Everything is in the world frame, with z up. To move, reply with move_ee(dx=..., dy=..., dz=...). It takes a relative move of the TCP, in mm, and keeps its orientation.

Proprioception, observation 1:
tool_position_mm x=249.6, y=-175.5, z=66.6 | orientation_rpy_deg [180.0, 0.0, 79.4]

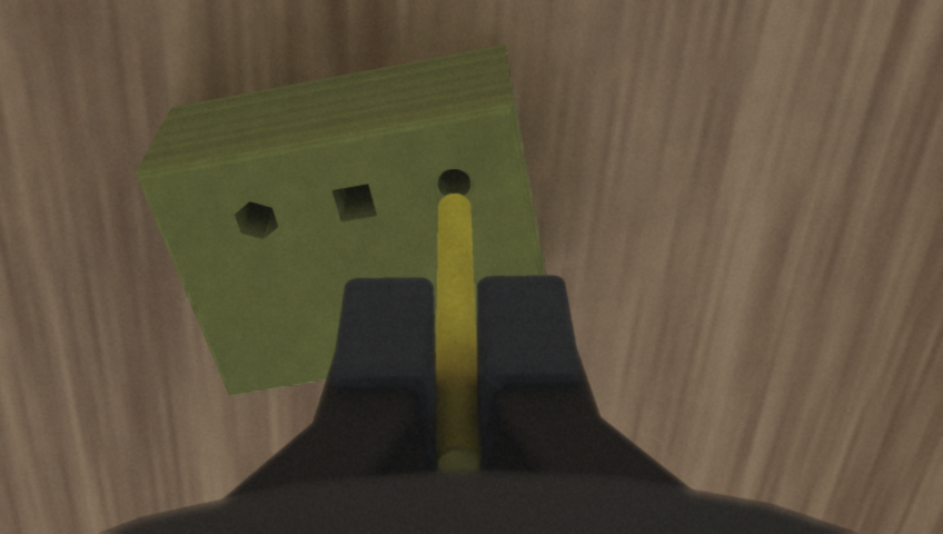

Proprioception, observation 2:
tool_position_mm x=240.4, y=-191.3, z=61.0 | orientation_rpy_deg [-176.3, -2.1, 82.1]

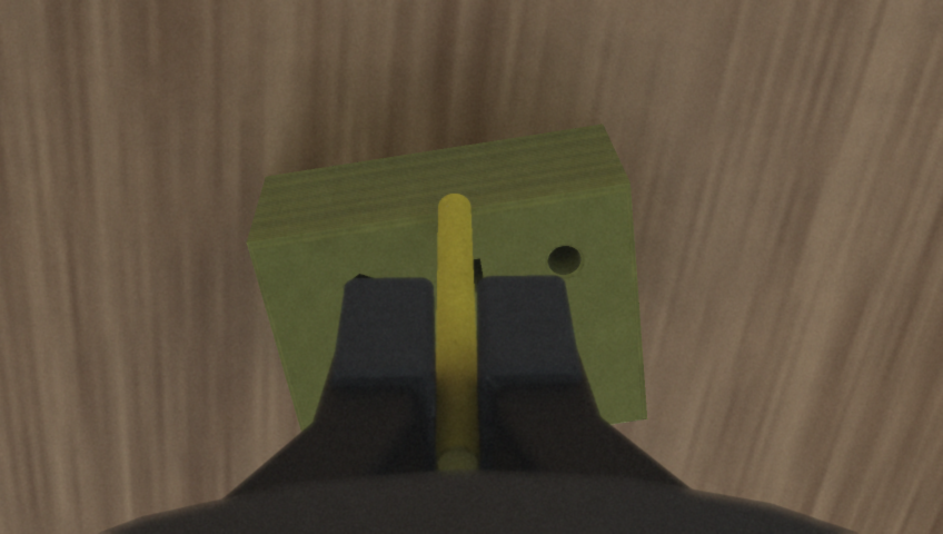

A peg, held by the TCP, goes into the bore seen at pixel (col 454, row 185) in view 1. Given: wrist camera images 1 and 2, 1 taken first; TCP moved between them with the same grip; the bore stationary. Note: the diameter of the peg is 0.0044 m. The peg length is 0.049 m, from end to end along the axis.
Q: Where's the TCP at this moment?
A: x=240.4, y=-191.3, z=61.0
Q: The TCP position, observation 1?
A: x=249.6, y=-175.5, z=66.6
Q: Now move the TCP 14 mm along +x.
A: move_ee(dx=14.0, dy=0.0, dz=0.0)
